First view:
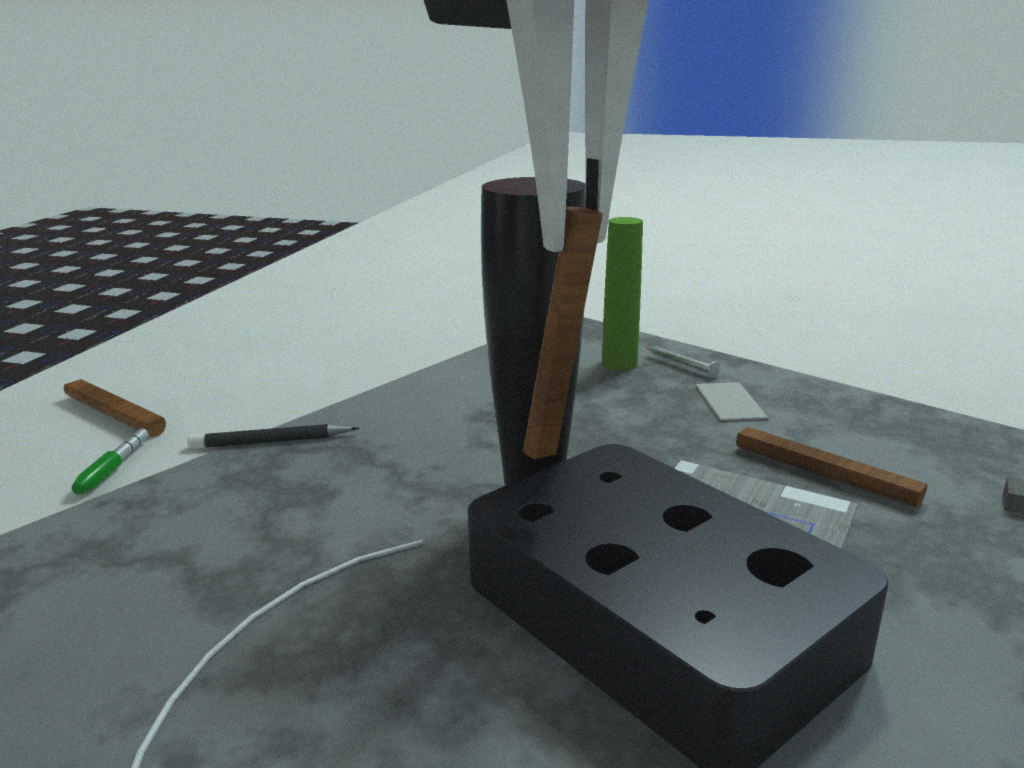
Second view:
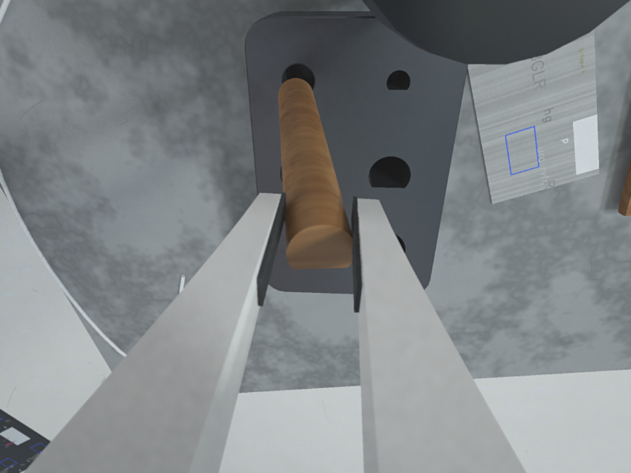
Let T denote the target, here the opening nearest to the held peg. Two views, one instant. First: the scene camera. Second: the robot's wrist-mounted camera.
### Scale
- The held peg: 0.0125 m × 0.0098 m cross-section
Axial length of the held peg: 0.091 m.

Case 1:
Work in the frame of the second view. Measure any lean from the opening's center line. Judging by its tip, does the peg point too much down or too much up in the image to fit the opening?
up
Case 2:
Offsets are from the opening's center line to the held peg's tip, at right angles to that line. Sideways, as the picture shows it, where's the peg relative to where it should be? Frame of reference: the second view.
Too far right
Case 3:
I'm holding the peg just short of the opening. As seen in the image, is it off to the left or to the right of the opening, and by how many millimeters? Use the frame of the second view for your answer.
To the right, 1.5 mm
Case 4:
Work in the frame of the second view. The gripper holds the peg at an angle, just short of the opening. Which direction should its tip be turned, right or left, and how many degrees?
Right, 8.5 degrees
